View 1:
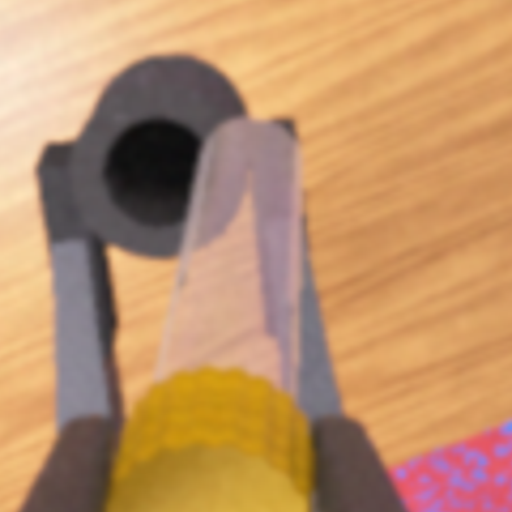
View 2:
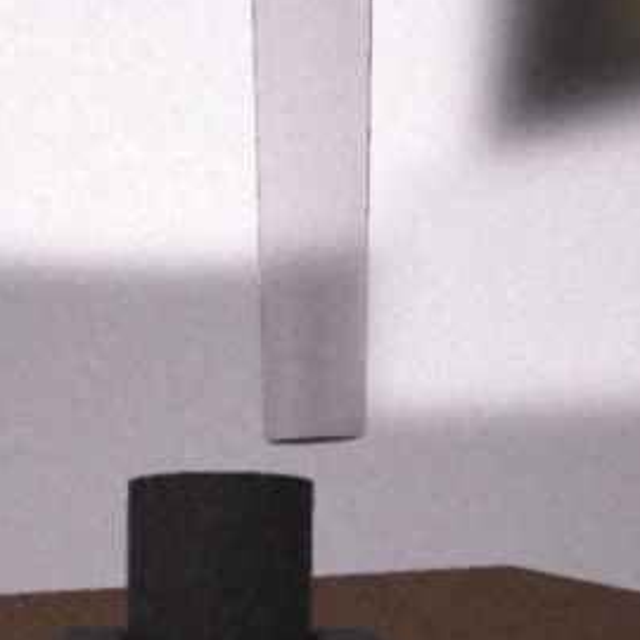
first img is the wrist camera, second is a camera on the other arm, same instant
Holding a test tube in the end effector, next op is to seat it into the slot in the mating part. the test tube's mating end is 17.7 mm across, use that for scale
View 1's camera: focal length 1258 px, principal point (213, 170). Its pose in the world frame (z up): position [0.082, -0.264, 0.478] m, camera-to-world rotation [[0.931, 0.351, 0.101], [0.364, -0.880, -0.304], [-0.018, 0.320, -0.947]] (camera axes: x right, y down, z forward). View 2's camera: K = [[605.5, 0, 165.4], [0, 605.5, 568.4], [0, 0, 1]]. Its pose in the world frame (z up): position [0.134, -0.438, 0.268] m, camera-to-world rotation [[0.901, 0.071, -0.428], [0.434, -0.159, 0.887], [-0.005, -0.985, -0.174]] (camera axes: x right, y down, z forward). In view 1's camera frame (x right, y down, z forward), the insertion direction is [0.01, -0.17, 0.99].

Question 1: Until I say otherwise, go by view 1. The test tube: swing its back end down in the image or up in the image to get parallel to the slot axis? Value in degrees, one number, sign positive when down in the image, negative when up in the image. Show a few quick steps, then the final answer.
Leading end at (252, 162)
50 mm back along its center line: (234, 311)
If it were straight, that would be at (259, 224)
The difference has a component of 90.5 px down in the image
At about 7.21 px/mm, that's 90.5 / 7.21 = 12.6 mm
Its back end leans asin(12.6 / 50) = 15° that way, so its leading end points up in the image
Answer: -15
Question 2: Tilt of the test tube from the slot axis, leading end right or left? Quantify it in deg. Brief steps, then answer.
Leading end at (252, 162)
50 mm back along its center line: (234, 311)
If it were straight, that would be at (259, 224)
The difference has a component of 24.4 px left
At about 7.42 px/mm, that's 24.4 / 7.42 = 3.3 mm
Its back end leans asin(3.3 / 50) = 4° that way, so its leading end points right
Answer: 4° right
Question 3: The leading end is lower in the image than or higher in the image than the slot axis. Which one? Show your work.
Leading end at (252, 162), slot at (158, 172)
Gap along the axis ≈ 8.3 mm
Pushed straight in, it lands at (251, 154)
Its miss has a component of 18.4 px up in the image
Scale that way ≈ 5.5 px/mm
Offset = 18.4 / 5.5 = 3.3 mm
Answer: higher
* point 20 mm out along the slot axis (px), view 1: (151, 194)
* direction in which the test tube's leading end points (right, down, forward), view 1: [0.08, -0.41, 0.91]
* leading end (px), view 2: (313, 440)
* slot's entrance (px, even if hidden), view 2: (219, 483)
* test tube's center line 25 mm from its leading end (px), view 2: (312, 288)
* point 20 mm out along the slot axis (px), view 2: (221, 368)
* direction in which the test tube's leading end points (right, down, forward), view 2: [0.07, 0.96, 0.27]
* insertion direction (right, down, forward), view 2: [-0.01, 1.00, 0.02]
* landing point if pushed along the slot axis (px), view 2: (312, 486)
